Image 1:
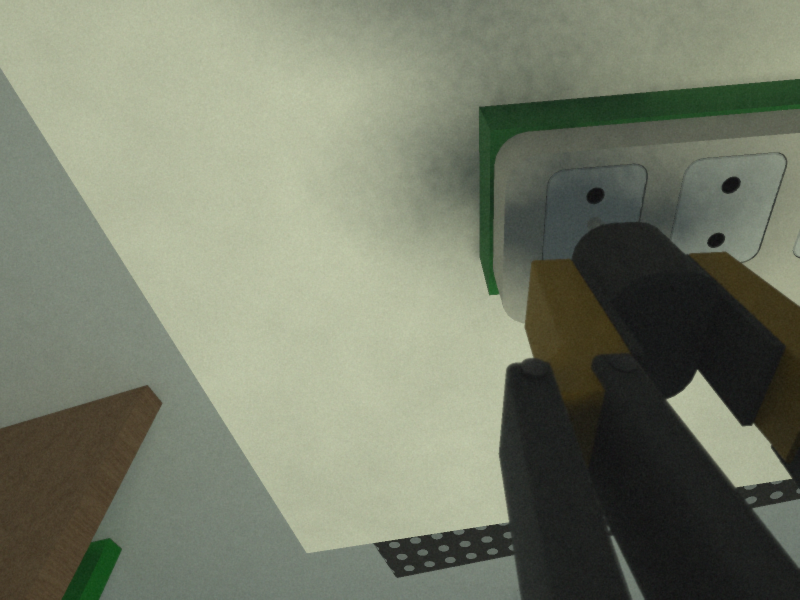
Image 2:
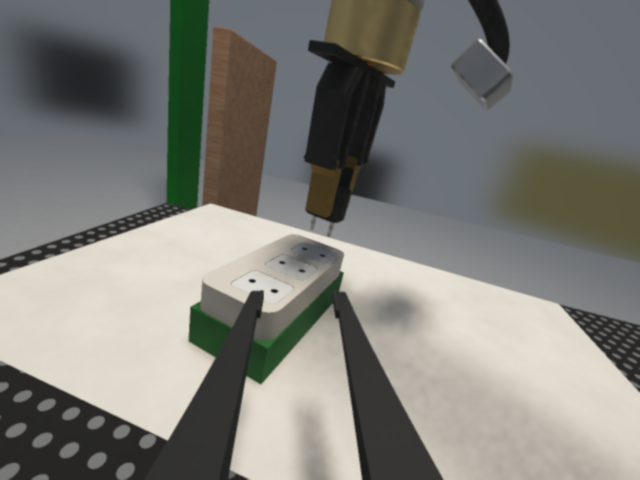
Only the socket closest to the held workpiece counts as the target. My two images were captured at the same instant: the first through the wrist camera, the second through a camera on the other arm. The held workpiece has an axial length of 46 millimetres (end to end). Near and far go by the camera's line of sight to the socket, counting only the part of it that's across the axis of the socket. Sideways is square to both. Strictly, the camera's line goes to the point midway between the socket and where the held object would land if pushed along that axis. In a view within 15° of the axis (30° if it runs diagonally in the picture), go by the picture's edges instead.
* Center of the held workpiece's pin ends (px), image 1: [588, 253]
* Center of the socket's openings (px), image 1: [592, 223]
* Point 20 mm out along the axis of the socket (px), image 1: [612, 253]
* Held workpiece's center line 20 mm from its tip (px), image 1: [614, 287]
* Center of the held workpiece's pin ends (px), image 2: [320, 232]
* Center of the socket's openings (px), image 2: [313, 252]
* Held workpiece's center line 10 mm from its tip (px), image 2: [322, 222]
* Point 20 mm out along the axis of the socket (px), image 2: [317, 232]
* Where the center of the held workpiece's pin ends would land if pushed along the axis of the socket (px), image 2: [316, 250]
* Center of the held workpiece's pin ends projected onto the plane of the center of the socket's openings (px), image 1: [572, 225]
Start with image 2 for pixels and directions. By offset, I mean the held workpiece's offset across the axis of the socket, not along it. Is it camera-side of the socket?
No.
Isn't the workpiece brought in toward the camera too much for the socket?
No
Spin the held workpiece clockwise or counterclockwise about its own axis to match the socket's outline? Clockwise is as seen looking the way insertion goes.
Counterclockwise
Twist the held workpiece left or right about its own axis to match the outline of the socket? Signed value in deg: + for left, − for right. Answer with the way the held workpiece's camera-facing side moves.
-2.9
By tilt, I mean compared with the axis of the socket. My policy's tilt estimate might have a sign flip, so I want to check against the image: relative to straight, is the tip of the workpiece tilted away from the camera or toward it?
The tip is tilted away from the camera.
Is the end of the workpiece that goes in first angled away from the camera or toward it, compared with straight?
away
